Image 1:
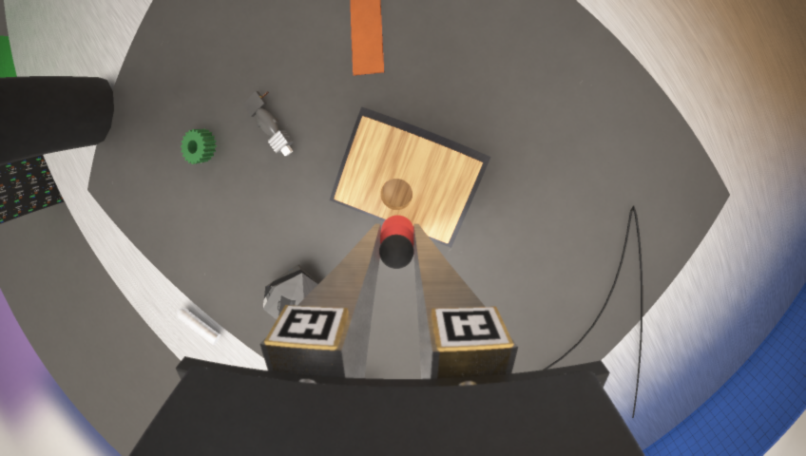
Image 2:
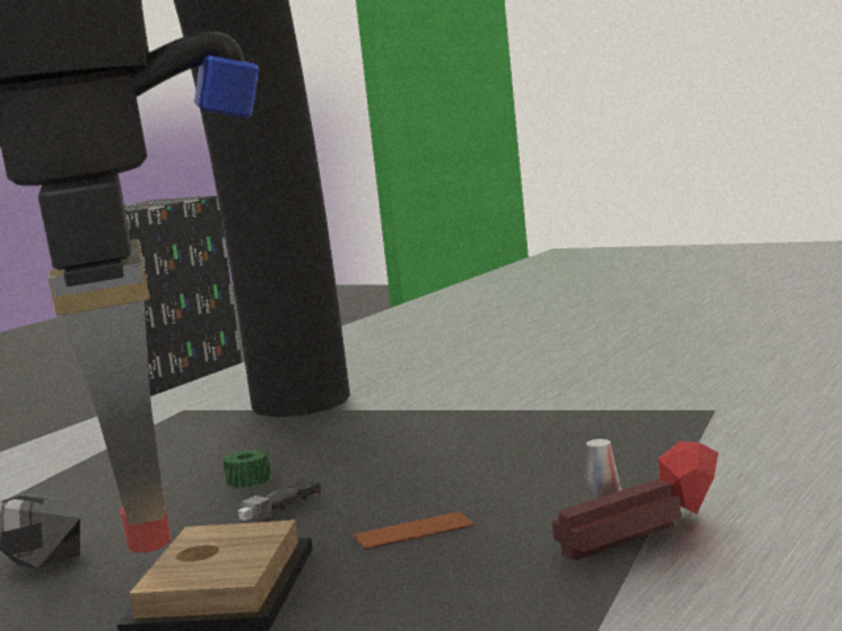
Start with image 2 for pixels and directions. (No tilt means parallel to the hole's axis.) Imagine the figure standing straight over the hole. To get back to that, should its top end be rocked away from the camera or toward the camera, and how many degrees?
Away from the camera, 5.0 degrees.
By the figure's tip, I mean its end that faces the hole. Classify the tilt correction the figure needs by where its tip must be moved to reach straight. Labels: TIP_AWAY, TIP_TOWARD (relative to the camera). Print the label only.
TIP_TOWARD
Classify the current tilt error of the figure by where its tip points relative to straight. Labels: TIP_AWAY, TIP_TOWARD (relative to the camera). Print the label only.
TIP_AWAY
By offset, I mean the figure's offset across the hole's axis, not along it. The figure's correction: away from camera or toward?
Away from the camera.
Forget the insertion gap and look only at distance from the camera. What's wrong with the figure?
Too close to the camera.
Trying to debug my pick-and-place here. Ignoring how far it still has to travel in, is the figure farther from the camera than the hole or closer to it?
Closer
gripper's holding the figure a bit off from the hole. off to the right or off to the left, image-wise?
to the left
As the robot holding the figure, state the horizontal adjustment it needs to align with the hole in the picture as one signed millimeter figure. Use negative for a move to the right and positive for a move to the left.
-21.3 mm
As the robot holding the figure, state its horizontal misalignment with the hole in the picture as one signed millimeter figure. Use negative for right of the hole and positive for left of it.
+21.3 mm
